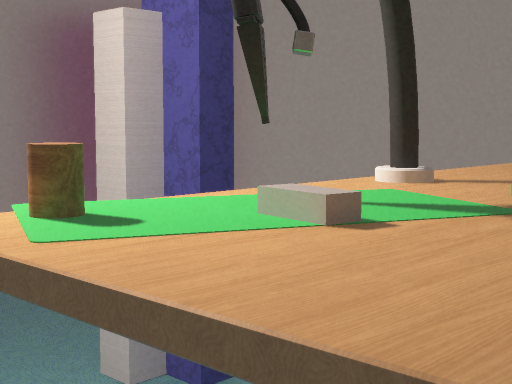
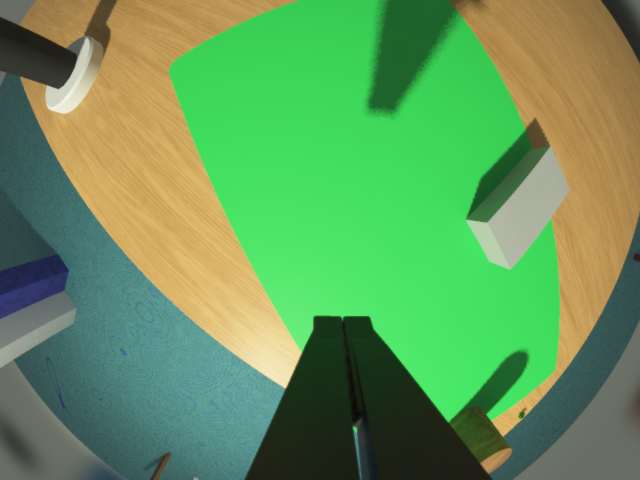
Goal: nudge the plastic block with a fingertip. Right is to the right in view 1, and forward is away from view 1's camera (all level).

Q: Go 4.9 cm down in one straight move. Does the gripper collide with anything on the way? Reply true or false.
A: false
